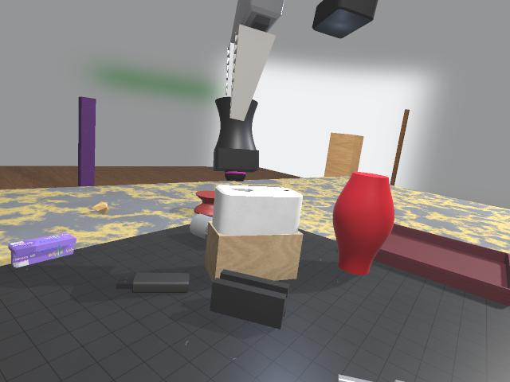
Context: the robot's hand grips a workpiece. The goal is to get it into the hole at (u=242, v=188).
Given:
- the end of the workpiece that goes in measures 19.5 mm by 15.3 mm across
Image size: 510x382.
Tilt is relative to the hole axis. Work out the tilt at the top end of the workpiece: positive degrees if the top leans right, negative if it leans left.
-5.0°

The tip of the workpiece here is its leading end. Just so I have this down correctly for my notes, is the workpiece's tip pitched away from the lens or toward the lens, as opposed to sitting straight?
Toward

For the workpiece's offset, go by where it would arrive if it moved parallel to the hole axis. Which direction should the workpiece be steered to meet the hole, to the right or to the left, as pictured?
It should be steered to the right.

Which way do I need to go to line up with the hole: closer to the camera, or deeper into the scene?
Closer to the camera.

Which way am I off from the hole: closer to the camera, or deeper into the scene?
Deeper into the scene.

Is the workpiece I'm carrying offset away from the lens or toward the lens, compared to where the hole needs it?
It's offset away from the lens.
